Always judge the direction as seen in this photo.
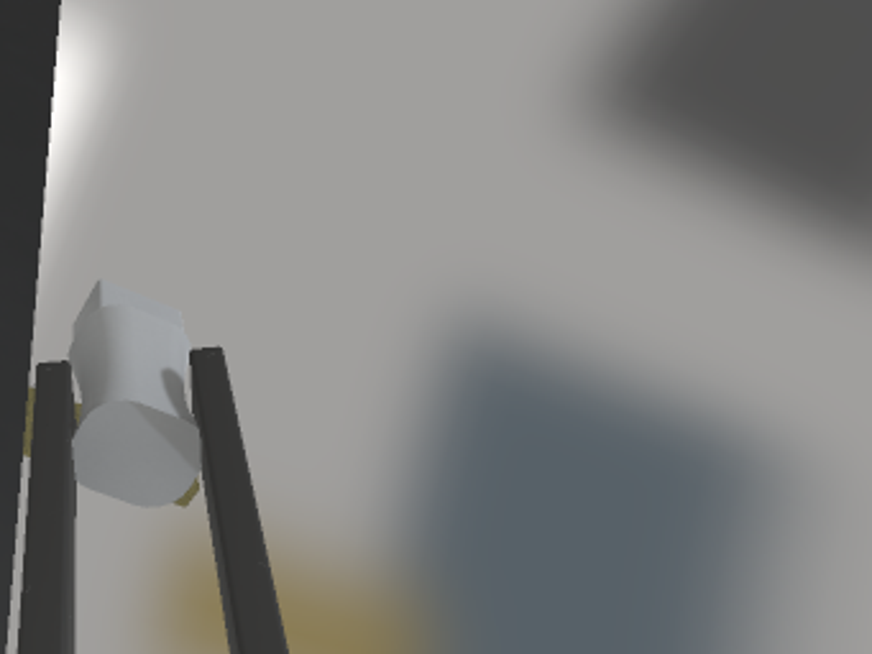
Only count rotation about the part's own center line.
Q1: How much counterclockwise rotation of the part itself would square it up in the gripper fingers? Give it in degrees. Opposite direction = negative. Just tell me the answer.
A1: 30.4
